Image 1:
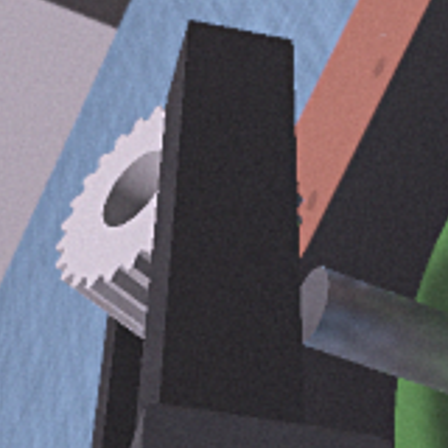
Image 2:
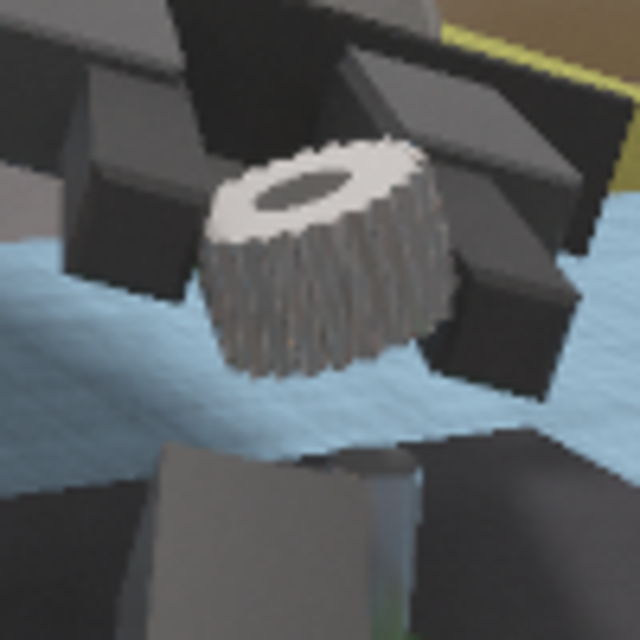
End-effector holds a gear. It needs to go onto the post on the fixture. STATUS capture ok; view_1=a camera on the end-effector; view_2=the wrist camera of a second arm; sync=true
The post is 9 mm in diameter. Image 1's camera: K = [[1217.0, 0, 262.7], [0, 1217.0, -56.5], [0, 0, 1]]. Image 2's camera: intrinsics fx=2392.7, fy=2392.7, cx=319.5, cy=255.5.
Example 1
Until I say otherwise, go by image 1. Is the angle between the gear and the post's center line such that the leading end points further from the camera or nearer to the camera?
Further

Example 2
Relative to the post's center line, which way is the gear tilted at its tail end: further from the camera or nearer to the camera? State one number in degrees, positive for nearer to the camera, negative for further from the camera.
14

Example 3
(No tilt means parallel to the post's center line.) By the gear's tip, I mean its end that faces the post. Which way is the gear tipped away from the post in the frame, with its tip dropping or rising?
dropping

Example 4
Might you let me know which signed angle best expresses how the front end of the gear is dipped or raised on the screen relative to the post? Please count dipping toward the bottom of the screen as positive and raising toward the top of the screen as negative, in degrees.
+15°

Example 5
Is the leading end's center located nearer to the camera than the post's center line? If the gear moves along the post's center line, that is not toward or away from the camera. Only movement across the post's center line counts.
Yes

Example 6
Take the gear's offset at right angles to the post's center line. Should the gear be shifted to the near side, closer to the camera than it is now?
No

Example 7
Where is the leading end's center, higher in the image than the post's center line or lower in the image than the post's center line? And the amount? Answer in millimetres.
Higher, 1.7 mm

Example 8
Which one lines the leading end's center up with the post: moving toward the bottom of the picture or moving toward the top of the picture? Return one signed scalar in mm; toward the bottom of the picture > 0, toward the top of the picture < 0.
1.7
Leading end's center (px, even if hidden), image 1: (221, 257)
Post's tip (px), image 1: (309, 304)
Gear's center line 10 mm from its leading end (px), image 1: (159, 207)
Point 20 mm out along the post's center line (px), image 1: (155, 249)
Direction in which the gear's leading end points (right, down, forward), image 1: [0.66, 0.64, 0.39]
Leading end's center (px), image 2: (343, 322)
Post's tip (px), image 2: (375, 461)
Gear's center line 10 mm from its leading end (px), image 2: (313, 227)
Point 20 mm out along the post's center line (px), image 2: (392, 262)
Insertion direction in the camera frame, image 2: [-0.07, 0.96, 0.26]
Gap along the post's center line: 13.4 mm
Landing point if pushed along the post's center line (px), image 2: (333, 454)
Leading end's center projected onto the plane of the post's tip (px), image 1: (326, 294)

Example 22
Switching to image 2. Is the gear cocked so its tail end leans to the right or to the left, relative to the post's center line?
Left

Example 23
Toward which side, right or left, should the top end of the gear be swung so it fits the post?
right
